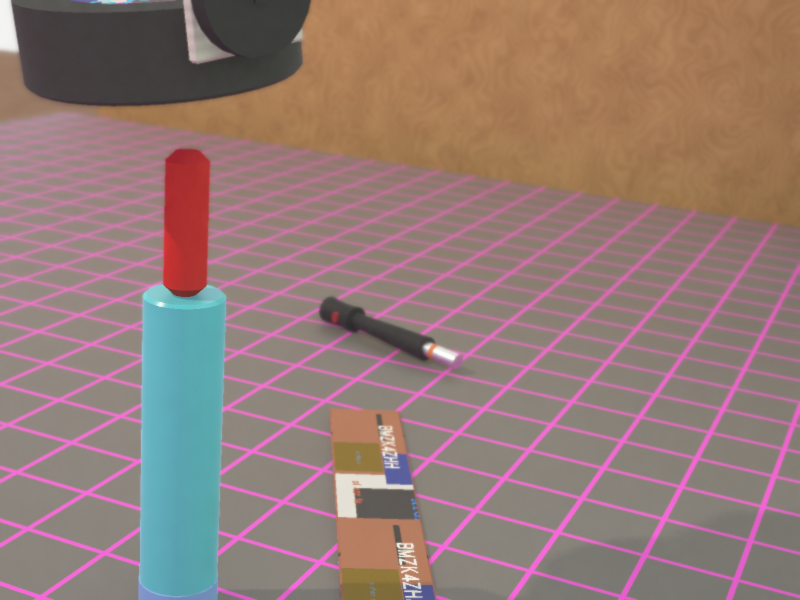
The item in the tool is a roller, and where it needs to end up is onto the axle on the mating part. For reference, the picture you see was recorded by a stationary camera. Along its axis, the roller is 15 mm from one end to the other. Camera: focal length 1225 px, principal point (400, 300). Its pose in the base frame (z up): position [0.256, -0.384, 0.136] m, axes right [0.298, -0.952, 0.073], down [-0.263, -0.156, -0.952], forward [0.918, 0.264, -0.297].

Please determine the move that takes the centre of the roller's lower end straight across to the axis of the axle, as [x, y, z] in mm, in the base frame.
[4.1, -2.4, 0.0]
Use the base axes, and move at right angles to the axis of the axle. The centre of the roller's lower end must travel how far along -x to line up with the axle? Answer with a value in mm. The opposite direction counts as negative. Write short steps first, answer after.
Move right ≈ 4.0 mm, along [0.45, -0.89, 0.00]
Move farther from the camera ≈ 2.6 mm, along [0.89, 0.45, 0.00]
x: 4.0 × 0.45 + 2.6 × 0.89 = 4.1 mm
So: -4.1
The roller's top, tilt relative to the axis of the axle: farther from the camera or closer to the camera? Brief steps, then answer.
Leading end at (166, 73)
10 mm back along its center line: (159, 15)
If it were straight, that would be at (167, 14)
The difference has a component of 0.4 px closer to the camera
At about 0.52 px/mm, that's 0.4 / 0.52 = 0.8 mm
Its top leans asin(0.8 / 10) = 5° that way, so its leading end points farther from the camera
So: closer
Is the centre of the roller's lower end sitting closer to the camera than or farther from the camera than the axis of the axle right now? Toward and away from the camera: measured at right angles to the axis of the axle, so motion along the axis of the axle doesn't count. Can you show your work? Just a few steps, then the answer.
Leading end at (166, 73), axle at (187, 150)
Gap along the axis ≈ 13.7 mm
Pushed straight on, it lands at (165, 152)
Its miss has a component of 2.8 px closer to the camera
Scale that way ≈ 1.08 px/mm
Offset = 2.8 / 1.08 = 2.6 mm
So: closer
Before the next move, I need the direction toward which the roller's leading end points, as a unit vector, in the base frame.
[0.13, -0.08, -0.99]
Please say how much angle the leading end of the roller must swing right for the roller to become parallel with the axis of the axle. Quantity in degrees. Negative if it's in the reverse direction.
-7
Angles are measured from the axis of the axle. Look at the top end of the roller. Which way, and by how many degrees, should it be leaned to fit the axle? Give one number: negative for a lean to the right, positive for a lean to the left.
-7°
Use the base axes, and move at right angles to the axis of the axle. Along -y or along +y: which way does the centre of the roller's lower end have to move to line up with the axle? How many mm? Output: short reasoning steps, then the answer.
Move right ≈ 4.0 mm, along [0.45, -0.89, 0.00]
Move farther from the camera ≈ 2.6 mm, along [0.89, 0.45, 0.00]
y: 4.0 × -0.89 + 2.6 × 0.45 = -2.4 mm
So: -y, 2.4 mm
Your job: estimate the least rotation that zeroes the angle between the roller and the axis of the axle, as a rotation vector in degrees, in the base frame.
[5, 7, 0]
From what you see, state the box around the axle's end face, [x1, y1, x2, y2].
[175, 148, 200, 153]
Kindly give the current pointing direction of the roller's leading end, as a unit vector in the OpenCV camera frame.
[0.04, 0.92, 0.39]
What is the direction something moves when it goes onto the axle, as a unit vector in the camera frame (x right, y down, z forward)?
[-0.07, 0.95, 0.30]
